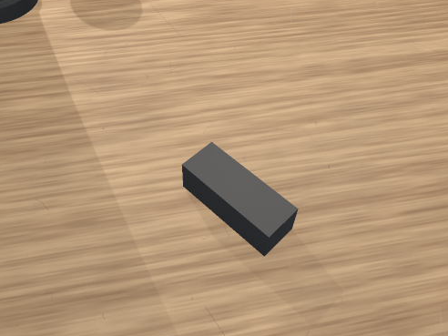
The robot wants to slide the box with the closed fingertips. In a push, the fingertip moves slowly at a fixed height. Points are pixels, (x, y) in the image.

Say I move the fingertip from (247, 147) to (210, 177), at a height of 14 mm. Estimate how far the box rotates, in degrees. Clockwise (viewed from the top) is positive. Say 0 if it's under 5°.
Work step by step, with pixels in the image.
In the image, it goes mostly left.
The center of mass is at (237, 196).
The push's line passes above the center of mass.
Pushing left, above the center of mass, turns it counterclockwise.
Answer: -26
